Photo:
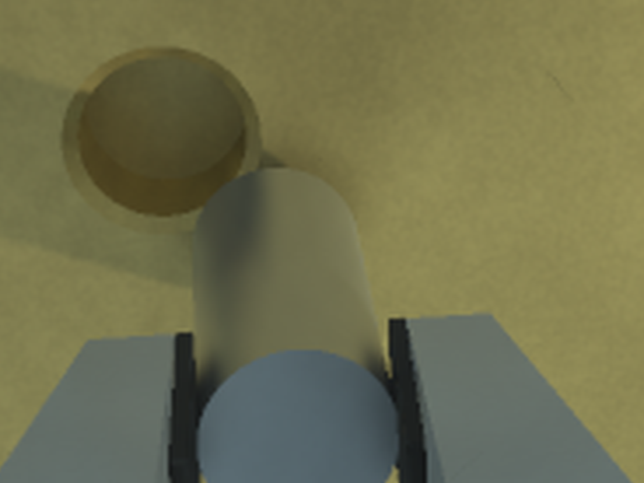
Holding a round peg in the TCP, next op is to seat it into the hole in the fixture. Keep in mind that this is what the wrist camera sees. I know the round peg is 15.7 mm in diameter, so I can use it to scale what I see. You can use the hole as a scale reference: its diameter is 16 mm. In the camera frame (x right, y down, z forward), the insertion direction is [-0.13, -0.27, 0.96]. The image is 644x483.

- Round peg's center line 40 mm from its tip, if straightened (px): [282, 422]
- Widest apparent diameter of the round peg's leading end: 166 px
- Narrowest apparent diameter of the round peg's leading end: 152 px
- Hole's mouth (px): [162, 141]

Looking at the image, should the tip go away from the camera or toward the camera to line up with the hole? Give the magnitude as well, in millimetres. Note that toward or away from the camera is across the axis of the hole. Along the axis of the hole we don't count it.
Toward, 9 mm

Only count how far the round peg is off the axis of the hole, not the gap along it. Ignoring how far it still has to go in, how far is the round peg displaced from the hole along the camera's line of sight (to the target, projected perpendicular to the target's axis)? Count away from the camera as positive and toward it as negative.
+9 mm

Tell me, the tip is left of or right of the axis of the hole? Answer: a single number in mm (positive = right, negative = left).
11
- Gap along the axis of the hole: 3 mm

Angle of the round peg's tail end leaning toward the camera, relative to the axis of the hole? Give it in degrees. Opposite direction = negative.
-2

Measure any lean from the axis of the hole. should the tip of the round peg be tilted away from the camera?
yes
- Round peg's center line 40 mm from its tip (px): [298, 438]
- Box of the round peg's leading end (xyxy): [192, 167, 357, 321]
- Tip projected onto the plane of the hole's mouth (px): [275, 233]
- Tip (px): [275, 245]
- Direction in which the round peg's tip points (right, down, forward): [-0.16, -0.30, 0.94]

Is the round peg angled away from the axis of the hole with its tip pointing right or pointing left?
Left
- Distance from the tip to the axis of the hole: 14 mm
